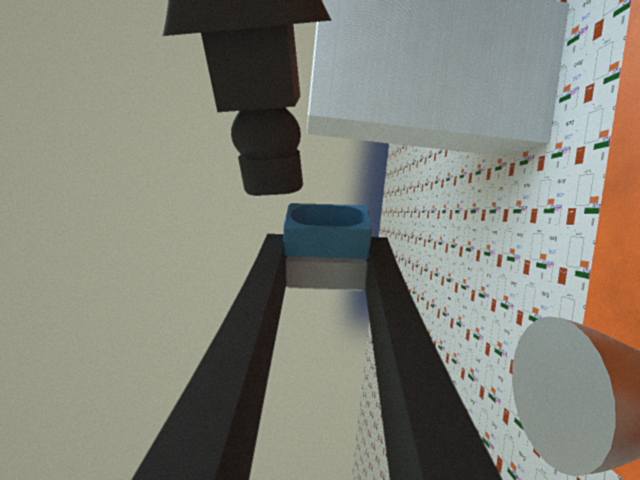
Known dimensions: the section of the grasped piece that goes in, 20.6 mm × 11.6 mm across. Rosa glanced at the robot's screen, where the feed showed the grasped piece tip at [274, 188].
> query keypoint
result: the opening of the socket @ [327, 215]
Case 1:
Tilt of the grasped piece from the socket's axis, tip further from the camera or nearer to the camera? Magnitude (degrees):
nearer, 1°

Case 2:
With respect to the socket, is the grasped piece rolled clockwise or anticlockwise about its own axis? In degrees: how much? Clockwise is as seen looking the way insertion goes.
clockwise, 1°

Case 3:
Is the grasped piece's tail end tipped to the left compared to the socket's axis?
yes

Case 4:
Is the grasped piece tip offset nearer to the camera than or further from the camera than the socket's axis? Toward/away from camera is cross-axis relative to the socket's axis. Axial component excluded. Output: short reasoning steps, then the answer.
Tip at [274, 188], socket at [327, 215]
Gap along the axis ≈ 2.3 mm
Pushed straight in, it lands at [274, 194]
Its miss has a component of 20.7 px further from the camera
Scale that way ≈ 1.27 px/mm
Offset = 20.7 / 1.27 = 16.3 mm
=> further

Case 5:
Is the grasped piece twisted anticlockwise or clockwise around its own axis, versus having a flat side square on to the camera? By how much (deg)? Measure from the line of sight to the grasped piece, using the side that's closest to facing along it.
clockwise, 12°
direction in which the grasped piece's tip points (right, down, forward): [0.08, 0.86, 0.50]
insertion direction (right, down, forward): [-0.02, 0.86, 0.50]
